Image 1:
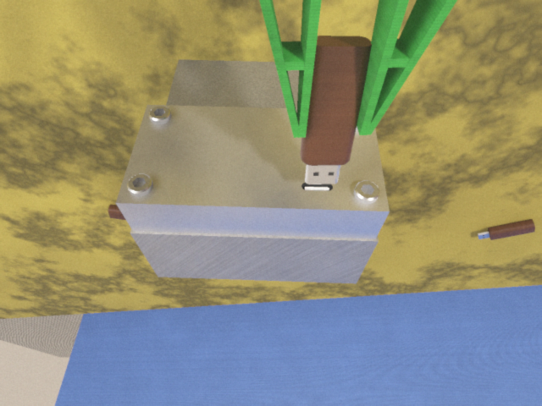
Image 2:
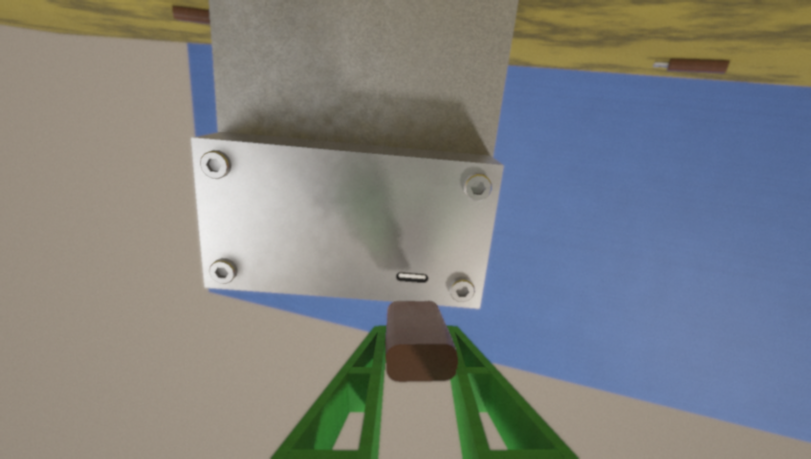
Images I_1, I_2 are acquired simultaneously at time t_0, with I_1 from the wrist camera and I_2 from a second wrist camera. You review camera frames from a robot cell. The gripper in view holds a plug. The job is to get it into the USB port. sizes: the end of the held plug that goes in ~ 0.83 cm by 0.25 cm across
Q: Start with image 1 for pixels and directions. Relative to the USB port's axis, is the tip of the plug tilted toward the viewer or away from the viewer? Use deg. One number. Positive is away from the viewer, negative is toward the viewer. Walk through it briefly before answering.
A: Tip at (321, 181)
30 mm back along its center line: (338, 60)
If it were straight, that would be at (340, 81)
The difference has a component of 25.6 px away from the viewer
At about 3.32 px/mm, that's 25.6 / 3.32 = 7.7 mm
Its back end leans asin(7.7 / 30) = 15° that way, so its tip points toward the viewer
=> -15
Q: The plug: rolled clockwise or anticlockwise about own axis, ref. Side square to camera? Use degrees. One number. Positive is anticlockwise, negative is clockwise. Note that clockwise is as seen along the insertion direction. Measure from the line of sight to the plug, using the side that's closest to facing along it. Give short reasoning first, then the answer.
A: Across its tip, its midline runs from (304, 181) to (337, 181)
Square to the camera, that would run from (304, 179) to (337, 183)
So it's rolled about 14° anticlockwise
=> 14
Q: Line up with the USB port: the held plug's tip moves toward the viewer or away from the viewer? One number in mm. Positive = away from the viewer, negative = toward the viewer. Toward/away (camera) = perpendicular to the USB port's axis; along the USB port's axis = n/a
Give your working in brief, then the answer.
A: Image 1: tip at (321, 181), USB port at (317, 186)
Image 2: tip at (411, 305), USB port at (412, 277)
Let g be the gap along the axis, d the offset away from image 1's camera, and s the offset to the right in image 1
s ≈ 0.8 mm
In image 1 it looks 1.4 mm out along the axis: 0.6 g + 0.8 d - 0.01 s = 1.4
In image 2 it looks 6.7 mm out along the axis: 0.44 g - 0.85 d + 0.27 s = 6.7
Solving: g = 7.4 mm, d = -3.8 mm
=> 3.8
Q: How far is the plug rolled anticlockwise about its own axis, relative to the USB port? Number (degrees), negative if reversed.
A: 5
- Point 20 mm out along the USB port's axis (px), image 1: (326, 134)
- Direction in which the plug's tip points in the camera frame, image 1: [-0.02, 0.75, 0.66]
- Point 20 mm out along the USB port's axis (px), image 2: (413, 320)
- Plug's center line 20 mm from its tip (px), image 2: (416, 333)
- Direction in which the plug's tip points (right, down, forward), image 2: [-0.03, -0.07, 1.00]
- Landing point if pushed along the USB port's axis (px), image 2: (411, 291)
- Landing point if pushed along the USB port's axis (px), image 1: (317, 198)
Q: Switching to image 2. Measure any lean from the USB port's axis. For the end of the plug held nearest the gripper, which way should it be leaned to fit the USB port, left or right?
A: left
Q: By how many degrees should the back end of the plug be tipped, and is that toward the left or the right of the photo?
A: 2°, toward the left.
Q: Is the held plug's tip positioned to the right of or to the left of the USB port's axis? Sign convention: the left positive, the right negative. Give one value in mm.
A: 0.4
